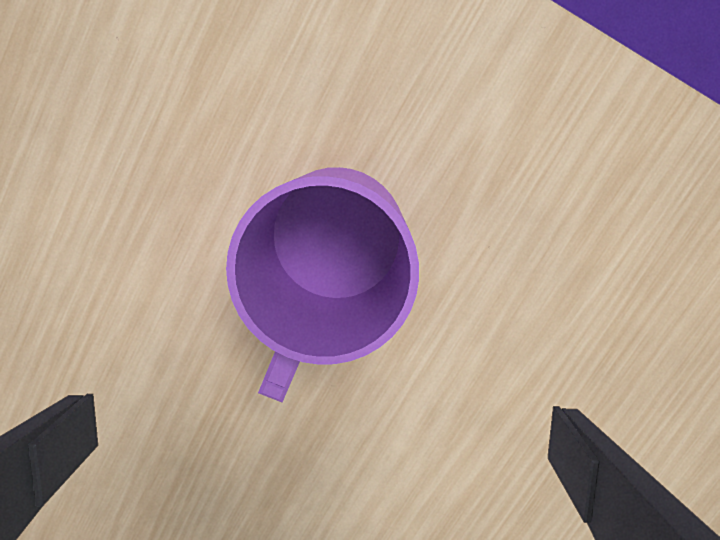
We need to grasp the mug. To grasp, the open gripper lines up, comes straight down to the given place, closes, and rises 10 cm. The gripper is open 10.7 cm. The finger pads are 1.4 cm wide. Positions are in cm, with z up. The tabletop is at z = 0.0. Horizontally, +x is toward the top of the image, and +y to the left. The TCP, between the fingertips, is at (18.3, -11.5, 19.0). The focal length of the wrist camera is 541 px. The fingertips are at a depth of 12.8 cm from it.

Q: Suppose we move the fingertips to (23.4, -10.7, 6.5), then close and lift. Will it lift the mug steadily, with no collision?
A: No.

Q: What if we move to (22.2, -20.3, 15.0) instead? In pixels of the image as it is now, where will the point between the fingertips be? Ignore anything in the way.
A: (637, 235)

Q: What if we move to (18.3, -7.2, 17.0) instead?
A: (171, 388)

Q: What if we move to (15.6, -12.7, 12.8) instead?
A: (371, 408)

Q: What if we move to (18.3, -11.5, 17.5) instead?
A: (326, 398)
